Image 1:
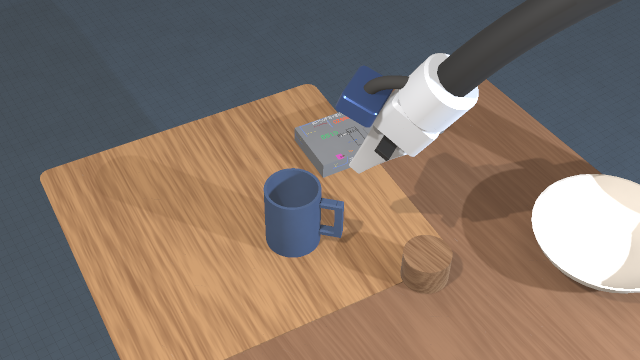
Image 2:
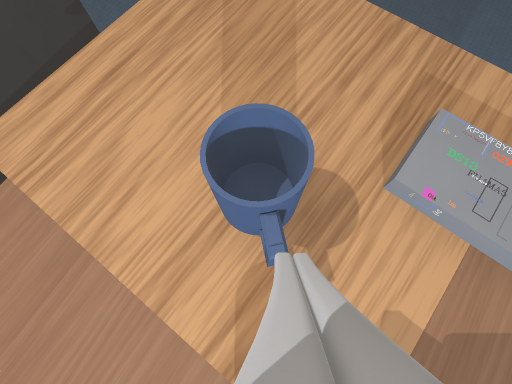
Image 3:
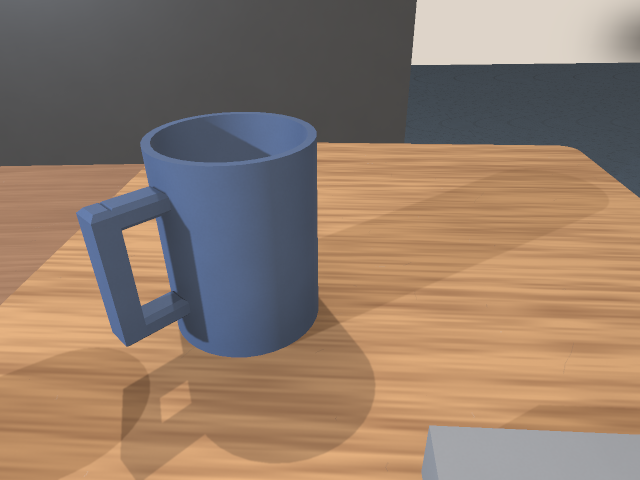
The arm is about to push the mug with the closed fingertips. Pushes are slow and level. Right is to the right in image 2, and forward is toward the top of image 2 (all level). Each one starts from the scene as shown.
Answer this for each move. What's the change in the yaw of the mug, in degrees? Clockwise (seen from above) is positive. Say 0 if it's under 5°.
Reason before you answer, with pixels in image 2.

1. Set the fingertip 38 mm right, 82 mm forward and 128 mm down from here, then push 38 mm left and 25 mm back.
Center of mass: [259, 189]
Path: [317, 180] to [273, 209]
Looking along the push, its line passes 14 mm left of the center of mass.
Pushing on the left turns it clockwise.
Answer: 33

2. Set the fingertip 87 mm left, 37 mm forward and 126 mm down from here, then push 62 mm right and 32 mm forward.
Center of mass: [259, 189]
Path: [163, 233] to [242, 194]
Looking along the push, its line passes 9 mm left of the center of mass.
Pushing on the left turns it clockwise.
Answer: 16

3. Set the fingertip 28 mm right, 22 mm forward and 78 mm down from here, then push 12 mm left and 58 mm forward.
Center of mass: [259, 189]
Path: [323, 243] to [299, 156]
Looking along the push, its line passes 29 mm right of the center of mass.
Pushing on the right turns it counterclockwise.
Answer: -29

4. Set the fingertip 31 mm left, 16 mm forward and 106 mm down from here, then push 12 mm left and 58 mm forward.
Center of mass: [259, 189]
Path: [230, 257] to [217, 180]
Looking along the push, its line passes 30 mm left of the center of mass.
Pushing on the left turns it clockwise.
Answer: 28

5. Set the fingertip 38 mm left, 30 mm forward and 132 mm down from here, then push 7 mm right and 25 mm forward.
Center of mass: [259, 189]
Path: [225, 243] to [235, 212]
Looking along the push, its line passes 17 mm left of the center of mass.
Pushing on the left turns it clockwise.
Answer: 14
